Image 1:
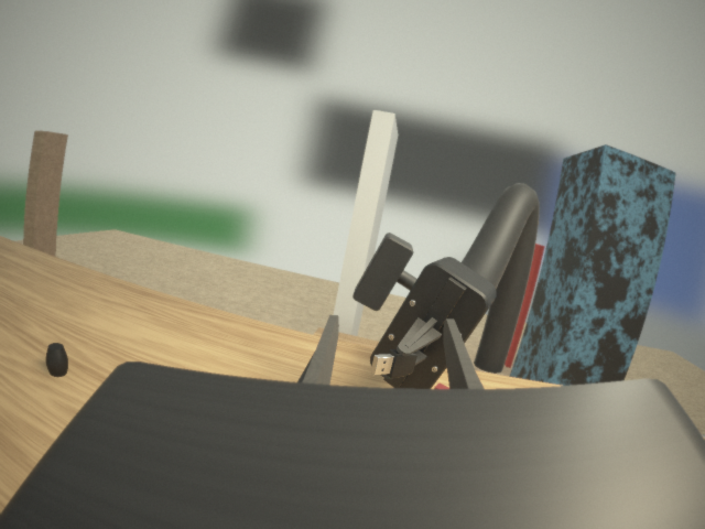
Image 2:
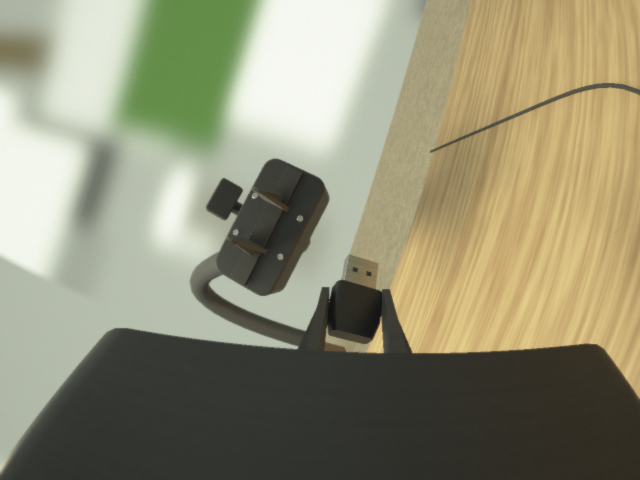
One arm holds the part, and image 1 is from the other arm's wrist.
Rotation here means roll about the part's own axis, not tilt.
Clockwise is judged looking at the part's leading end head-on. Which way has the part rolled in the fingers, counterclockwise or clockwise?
counterclockwise
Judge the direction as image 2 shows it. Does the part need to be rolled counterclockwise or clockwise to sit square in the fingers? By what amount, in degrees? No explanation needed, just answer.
counterclockwise, 18 degrees
